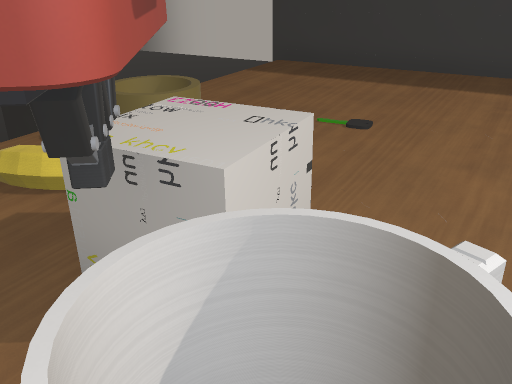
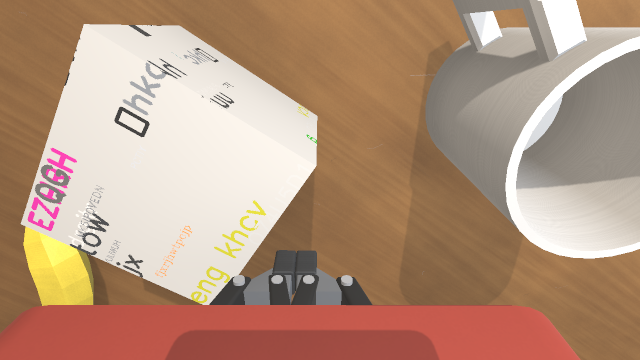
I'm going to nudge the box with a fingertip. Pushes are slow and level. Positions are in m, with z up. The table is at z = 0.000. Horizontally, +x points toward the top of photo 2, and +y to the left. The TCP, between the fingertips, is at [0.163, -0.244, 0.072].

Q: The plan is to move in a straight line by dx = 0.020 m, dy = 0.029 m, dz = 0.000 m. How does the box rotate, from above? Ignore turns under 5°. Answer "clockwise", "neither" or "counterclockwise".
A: neither

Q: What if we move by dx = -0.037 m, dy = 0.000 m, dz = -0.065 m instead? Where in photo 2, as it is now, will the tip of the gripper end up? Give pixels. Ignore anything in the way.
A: [304, 242]

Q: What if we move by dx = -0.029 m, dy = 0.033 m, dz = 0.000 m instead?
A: [233, 307]

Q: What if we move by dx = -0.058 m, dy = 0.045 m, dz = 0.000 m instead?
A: [216, 346]

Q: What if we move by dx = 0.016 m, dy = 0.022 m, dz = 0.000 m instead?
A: [245, 232]
